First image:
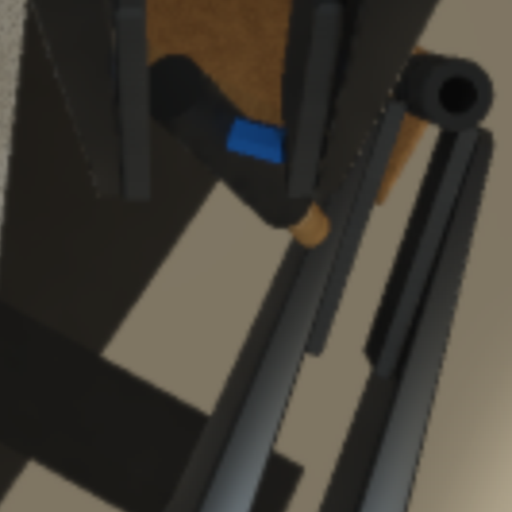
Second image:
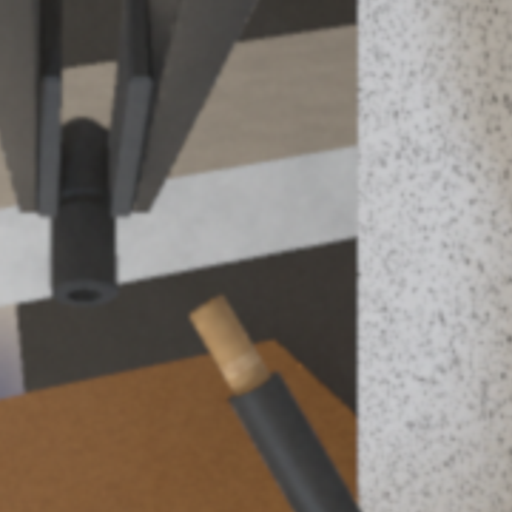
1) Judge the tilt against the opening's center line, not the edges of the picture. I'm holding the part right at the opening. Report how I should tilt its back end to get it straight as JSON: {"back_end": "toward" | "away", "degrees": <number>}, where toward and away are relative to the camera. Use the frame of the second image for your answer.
{"back_end": "toward", "degrees": 21.3}

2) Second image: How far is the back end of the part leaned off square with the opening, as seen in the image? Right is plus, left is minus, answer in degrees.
28.1°

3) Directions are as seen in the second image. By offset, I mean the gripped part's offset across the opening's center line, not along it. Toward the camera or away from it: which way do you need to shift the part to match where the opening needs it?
Away

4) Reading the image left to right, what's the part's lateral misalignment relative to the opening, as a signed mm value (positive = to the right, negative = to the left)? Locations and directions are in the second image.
+14 mm

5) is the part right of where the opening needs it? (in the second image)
yes

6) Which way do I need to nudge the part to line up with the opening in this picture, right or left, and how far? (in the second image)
Left, 14 mm
